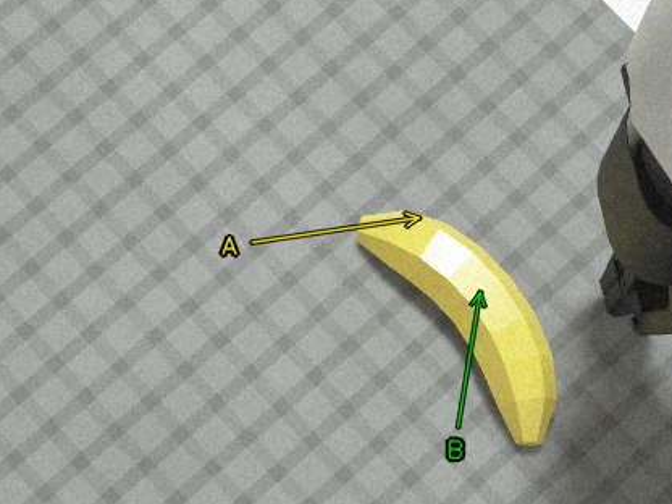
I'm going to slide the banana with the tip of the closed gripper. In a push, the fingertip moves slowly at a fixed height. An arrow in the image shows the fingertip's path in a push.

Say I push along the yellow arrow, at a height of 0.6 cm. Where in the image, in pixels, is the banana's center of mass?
[474, 308]

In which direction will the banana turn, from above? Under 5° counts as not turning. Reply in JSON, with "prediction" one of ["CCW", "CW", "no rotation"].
{"prediction": "CW"}
